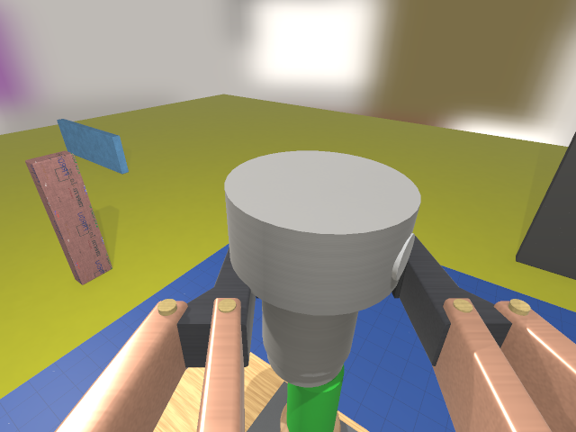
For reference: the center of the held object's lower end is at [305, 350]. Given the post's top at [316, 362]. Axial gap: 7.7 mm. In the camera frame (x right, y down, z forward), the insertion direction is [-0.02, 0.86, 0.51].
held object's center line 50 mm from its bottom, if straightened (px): [312, 258]
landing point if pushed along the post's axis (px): [304, 361]
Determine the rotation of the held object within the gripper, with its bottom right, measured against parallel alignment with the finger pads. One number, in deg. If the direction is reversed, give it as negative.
-1
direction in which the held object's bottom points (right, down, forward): [-0.03, 0.86, 0.51]
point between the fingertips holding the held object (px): [324, 253]
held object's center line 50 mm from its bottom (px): [313, 258]
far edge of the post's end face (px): [317, 342]
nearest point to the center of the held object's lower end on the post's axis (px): [317, 351]
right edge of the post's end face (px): [340, 365]
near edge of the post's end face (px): [314, 384]
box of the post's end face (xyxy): [293, 342, 340, 385]
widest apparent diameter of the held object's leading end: 78 px
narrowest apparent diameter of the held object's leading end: 67 px
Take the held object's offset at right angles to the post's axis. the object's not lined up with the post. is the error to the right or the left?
to the left
